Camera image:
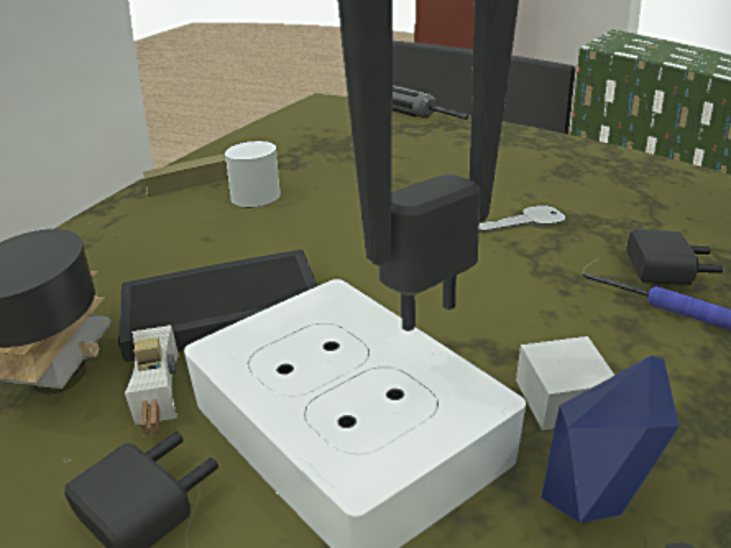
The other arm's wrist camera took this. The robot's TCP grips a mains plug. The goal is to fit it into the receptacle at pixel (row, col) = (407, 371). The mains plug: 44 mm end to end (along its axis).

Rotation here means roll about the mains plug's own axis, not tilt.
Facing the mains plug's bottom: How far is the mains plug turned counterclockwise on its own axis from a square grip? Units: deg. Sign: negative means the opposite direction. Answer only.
-3.1
